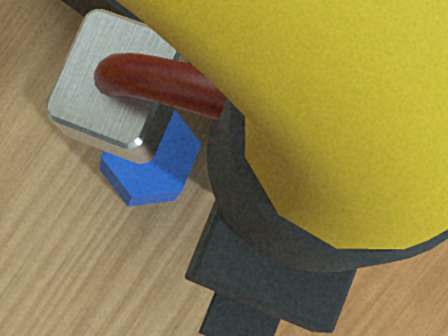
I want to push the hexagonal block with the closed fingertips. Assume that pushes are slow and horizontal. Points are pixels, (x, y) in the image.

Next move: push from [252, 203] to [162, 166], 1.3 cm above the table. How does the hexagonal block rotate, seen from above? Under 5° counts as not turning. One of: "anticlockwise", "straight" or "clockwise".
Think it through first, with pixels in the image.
In the image, it goes mostly left.
The center of mass is at [148, 157].
The push's line passes through the center of mass.
Pushing left, through the center of mass, slides it with almost no turn.
Answer: straight
